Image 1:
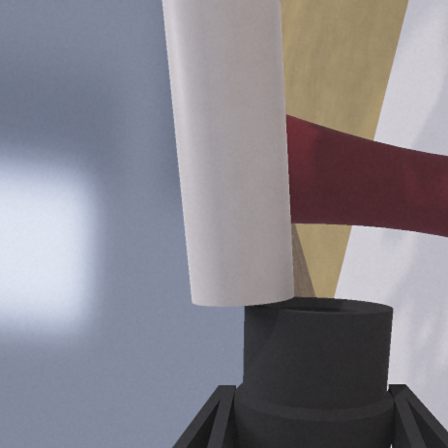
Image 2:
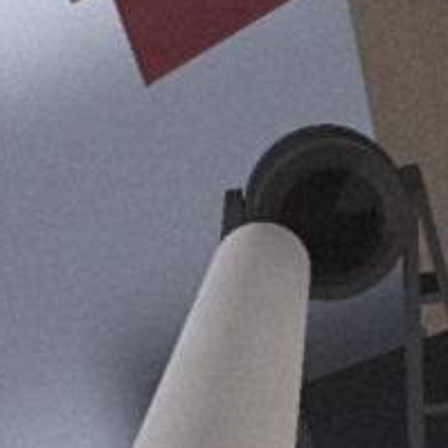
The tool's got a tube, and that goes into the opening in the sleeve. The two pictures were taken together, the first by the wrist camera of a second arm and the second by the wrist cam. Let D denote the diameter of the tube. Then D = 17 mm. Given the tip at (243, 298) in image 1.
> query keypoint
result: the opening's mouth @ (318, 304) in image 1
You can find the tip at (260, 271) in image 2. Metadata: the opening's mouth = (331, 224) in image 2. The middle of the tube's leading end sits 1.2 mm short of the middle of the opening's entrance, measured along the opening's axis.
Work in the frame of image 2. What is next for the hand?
Swing the tube's tail end 4 deg right and 3 deg up in the image, pivoting on its tip. Move the tube 11.7 mm right and 8.0 mm up in the image. Then slide it straight in.
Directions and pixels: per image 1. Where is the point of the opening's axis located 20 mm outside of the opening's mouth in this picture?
(324, 188)
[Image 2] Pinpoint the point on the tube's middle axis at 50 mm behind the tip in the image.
(238, 359)
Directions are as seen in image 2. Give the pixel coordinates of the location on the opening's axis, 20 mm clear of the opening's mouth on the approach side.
(342, 243)
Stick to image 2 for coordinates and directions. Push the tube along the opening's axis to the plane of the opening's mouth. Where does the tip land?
(260, 269)
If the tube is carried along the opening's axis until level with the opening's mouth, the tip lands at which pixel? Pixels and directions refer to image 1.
(243, 305)
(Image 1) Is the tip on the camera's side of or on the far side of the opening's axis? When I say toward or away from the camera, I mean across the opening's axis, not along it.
Camera's side
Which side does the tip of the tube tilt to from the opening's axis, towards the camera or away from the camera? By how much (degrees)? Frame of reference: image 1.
Away, 2 deg
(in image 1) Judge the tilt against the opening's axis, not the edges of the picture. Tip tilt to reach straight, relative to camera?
2° toward the camera.
